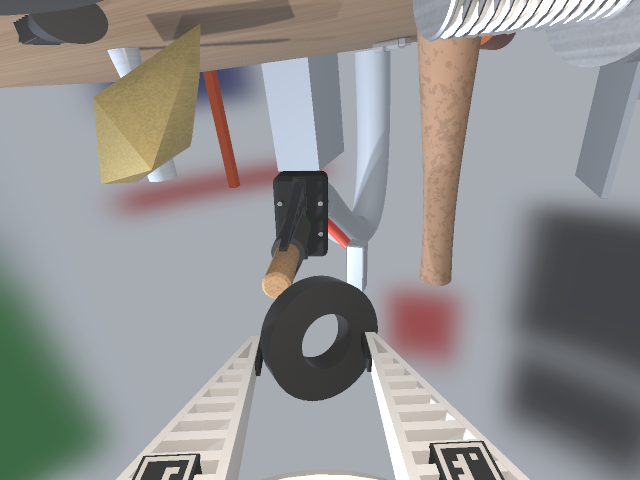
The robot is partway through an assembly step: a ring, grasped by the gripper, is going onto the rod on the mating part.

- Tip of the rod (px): [276, 287]
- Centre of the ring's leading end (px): [315, 331]
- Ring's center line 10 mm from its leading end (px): [324, 338]
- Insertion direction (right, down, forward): [0.04, -0.34, 0.94]
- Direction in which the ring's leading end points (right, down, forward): [-0.45, -0.11, 0.88]
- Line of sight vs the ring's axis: 34°
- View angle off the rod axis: 29°
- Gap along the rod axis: 44.3 mm
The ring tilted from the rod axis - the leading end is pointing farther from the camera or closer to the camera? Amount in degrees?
Farther, 19°
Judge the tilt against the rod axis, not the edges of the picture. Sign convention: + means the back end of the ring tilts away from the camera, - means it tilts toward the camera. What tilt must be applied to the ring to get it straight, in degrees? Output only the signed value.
+19
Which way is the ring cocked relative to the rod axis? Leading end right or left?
Left
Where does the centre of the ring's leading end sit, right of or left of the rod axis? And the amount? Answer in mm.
Right, 27.0 mm
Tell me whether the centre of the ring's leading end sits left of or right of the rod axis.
Right
